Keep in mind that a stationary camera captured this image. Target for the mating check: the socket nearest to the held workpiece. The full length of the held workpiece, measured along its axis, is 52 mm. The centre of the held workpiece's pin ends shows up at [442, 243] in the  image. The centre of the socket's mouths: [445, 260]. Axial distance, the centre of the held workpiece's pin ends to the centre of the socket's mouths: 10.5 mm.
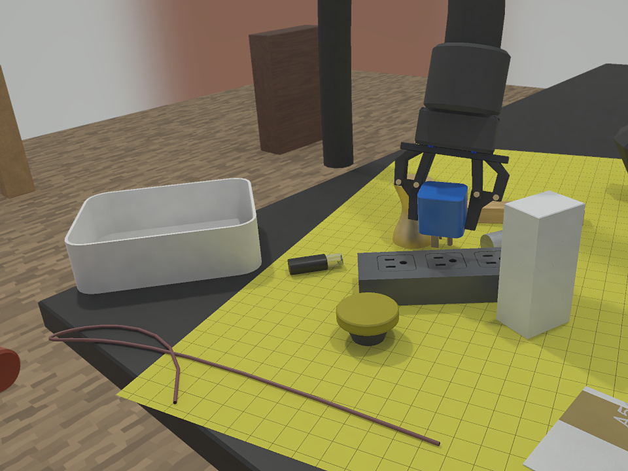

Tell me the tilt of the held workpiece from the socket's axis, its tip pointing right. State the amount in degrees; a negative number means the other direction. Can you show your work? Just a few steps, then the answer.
Tip at [442, 243]
50 mm back along its center line: [442, 193]
If it were straight, that would be at [444, 188]
The difference has a component of 1.5 px left
At about 1.27 px/mm, that's 1.5 / 1.27 = 1.2 mm
Its top leans asin(1.2 / 50) = 1° that way, so its tip points right
Answer: 1
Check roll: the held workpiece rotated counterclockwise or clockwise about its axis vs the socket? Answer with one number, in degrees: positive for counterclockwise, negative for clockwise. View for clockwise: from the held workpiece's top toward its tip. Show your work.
Across its tip, its midline runs from [433, 242] to [452, 244]
Matched to the socket, that would run from [433, 244] to [452, 242]
So it's rolled about 20° clockwise
Answer: -20
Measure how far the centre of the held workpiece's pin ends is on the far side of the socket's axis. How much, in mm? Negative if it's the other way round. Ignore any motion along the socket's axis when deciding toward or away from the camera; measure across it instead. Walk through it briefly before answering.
Tip at [442, 243], socket at [445, 260]
Gap along the axis ≈ 10.5 mm
Pushed straight in, it lands at [442, 254]
Its miss has a component of 6.0 px to the far side
Scale that way ≈ 0.54 px/mm
Offset = 6.0 / 0.54 = 11.1 mm
Answer: 11.1
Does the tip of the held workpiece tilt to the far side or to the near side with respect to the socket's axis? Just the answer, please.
Far side
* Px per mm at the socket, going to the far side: 0.6
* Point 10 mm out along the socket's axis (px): [446, 250]
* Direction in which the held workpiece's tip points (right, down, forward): [0.12, 0.82, 0.56]
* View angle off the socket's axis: 62°
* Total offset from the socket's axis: 11.4 mm
